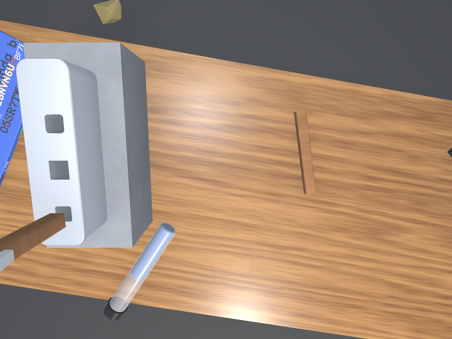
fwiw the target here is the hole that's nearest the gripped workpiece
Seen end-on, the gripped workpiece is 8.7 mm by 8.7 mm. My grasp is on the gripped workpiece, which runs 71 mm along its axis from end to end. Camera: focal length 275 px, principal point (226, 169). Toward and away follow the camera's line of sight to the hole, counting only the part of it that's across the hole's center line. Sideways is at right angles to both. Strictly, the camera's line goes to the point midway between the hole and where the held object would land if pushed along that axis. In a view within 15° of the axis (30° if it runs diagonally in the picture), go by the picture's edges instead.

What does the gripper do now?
Shift the gripped workpiece 1 mm up in the image and 2 mm towards the camera. Then slide it straight in.
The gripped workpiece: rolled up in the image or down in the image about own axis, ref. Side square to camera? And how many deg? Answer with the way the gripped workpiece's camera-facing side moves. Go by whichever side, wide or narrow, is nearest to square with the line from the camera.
down, 29°
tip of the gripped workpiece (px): (57, 220)
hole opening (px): (63, 213)
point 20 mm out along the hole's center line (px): (40, 226)
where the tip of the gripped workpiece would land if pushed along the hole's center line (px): (62, 217)
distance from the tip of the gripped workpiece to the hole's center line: 2 mm
